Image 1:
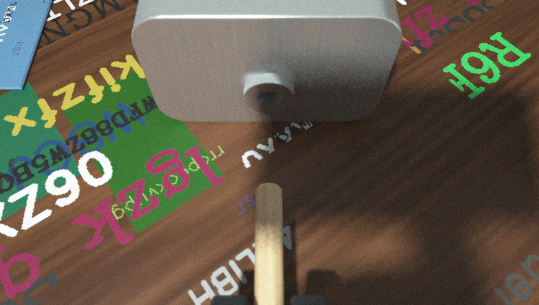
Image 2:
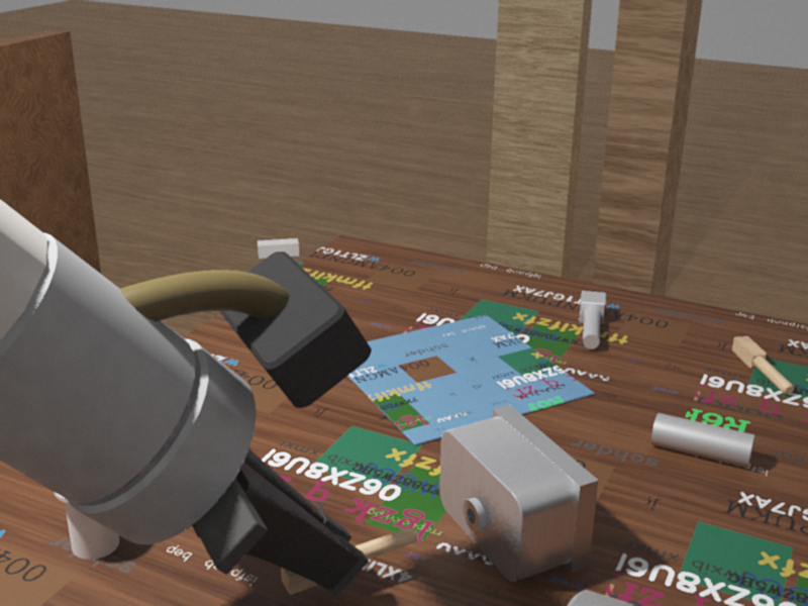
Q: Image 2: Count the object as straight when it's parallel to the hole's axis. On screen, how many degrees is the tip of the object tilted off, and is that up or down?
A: 2°, up
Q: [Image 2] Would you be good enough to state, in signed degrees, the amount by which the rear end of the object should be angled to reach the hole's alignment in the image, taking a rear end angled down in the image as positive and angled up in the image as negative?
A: -2°
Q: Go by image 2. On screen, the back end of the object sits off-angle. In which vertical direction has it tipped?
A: Down
